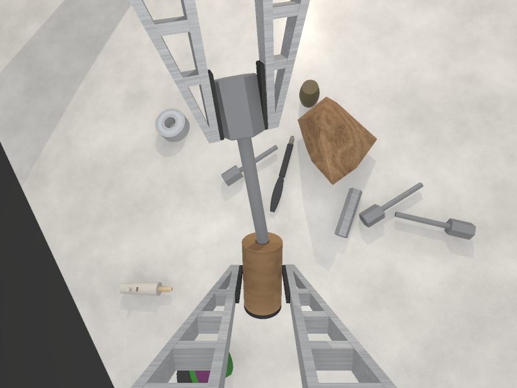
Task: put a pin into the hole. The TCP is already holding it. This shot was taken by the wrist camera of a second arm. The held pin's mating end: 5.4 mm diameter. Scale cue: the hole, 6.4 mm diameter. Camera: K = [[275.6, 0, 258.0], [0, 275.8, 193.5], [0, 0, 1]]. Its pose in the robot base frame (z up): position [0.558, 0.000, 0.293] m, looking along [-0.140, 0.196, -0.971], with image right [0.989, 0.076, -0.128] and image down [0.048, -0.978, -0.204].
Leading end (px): (263, 240)
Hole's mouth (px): (262, 240)
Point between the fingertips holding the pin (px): (243, 132)
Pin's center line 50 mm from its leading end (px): (242, 130)
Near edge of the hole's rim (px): (262, 244)
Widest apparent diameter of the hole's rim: 14 px
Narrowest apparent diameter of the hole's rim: 7 px
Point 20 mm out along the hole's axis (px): (261, 199)
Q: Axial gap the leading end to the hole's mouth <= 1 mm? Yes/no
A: Yes
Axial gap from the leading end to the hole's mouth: 0.6 mm
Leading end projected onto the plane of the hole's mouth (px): (263, 242)
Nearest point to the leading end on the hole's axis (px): (262, 239)
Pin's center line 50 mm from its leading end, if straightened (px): (262, 126)
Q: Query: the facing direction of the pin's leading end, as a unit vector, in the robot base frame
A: [0.14, -0.77, -0.63]
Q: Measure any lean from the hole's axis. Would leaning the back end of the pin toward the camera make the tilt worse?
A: Yes
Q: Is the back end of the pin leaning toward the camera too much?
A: Yes
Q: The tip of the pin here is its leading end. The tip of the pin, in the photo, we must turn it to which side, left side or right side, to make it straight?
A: left
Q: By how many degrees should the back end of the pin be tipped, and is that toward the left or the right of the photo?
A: 8.4°, toward the right.
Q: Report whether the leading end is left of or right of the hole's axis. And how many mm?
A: Right, 0.4 mm
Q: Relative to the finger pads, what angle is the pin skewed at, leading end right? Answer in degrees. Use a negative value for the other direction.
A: 0.0
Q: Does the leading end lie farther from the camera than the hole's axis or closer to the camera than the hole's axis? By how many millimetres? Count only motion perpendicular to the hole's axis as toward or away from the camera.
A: Closer, 1.3 mm
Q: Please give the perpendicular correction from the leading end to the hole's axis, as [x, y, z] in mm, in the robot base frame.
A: [-0.6, 0.6, -1.0]
